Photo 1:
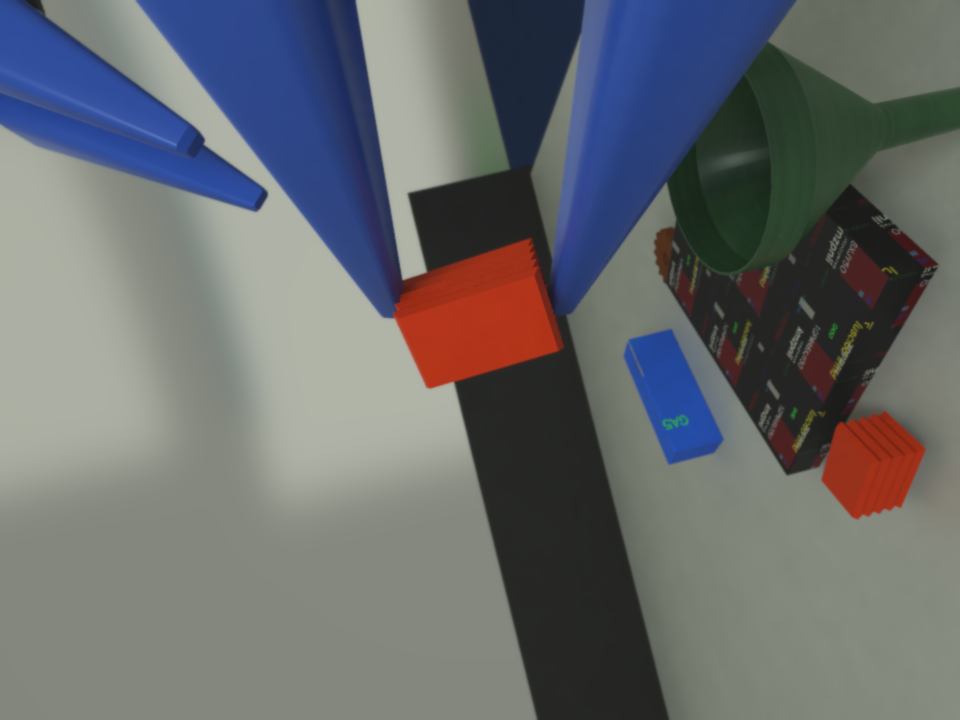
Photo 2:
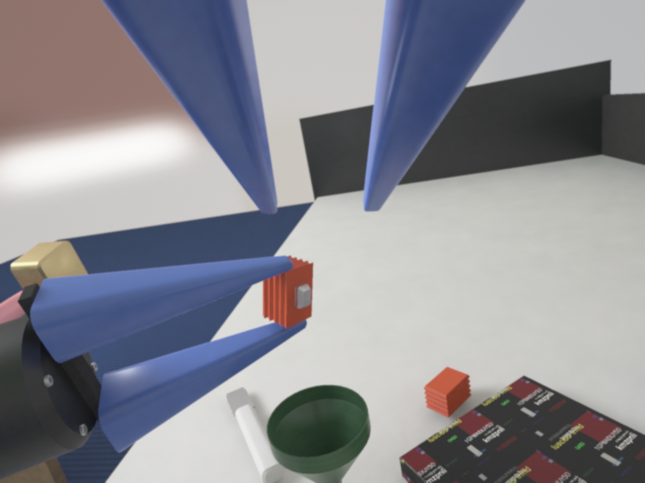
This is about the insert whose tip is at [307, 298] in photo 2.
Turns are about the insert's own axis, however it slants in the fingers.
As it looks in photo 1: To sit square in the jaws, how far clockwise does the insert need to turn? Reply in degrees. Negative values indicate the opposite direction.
18
